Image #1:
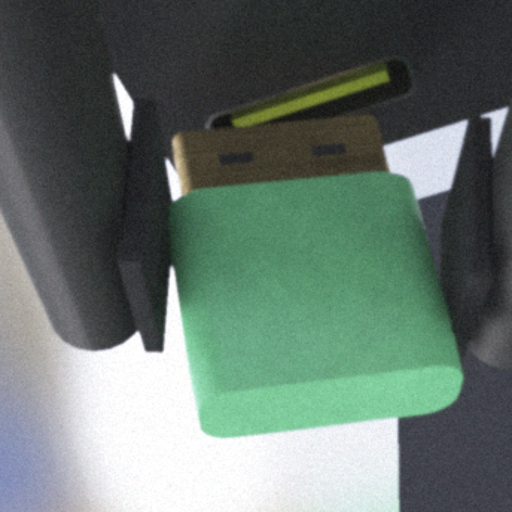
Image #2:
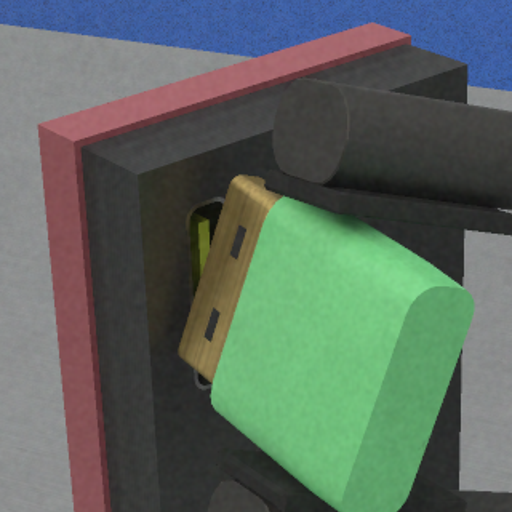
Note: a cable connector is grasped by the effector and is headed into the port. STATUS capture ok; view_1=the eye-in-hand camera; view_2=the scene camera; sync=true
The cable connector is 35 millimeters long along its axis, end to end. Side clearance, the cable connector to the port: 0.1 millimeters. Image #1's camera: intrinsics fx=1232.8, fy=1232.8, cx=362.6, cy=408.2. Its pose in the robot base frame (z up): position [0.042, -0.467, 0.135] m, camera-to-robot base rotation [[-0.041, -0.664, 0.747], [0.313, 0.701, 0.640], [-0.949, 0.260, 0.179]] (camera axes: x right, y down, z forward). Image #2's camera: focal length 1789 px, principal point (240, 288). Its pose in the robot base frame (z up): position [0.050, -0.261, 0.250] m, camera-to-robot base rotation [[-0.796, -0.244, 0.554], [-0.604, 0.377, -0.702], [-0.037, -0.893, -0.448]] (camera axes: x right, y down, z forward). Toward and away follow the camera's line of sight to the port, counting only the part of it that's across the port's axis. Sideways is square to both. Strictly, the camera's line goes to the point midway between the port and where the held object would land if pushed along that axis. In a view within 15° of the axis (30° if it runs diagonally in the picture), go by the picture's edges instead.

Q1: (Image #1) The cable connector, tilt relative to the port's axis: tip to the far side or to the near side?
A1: Near side

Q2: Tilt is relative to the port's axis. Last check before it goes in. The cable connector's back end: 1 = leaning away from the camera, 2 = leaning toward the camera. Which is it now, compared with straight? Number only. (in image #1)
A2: 1

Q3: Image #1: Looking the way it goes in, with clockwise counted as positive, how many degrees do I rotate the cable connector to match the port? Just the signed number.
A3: -21.0

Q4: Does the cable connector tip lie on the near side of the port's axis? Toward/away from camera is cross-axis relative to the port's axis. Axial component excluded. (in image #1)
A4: No

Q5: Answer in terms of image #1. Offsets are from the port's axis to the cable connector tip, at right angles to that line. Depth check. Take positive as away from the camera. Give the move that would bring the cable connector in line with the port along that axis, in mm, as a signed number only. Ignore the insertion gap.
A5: -1.7

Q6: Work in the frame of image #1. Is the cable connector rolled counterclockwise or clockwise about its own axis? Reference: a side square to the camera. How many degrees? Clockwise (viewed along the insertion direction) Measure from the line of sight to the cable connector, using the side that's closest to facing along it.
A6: 9.2 degrees clockwise

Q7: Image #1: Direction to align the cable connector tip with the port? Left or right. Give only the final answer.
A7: Right

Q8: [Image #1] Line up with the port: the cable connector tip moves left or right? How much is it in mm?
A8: 4.3 mm right
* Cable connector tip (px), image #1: (275, 137)
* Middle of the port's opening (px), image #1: (310, 105)
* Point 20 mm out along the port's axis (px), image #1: (328, 237)
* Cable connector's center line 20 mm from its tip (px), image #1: (306, 281)
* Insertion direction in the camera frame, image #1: [-0.12, -0.82, 0.57]
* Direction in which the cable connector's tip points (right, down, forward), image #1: [-0.19, -0.85, 0.49]
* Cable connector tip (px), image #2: (220, 268)
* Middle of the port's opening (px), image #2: (211, 295)
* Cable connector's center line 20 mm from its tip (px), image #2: (321, 342)
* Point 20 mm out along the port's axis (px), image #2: (324, 356)
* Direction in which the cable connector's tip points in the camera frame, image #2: [-0.54, -0.40, 0.74]
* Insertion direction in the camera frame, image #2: [-0.62, -0.33, 0.71]
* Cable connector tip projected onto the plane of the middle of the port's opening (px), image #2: (205, 261)
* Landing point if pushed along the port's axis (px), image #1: (274, 121)

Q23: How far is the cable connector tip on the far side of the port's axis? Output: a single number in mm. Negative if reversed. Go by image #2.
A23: -3.3

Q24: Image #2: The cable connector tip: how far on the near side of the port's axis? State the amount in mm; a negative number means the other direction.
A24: 3.3
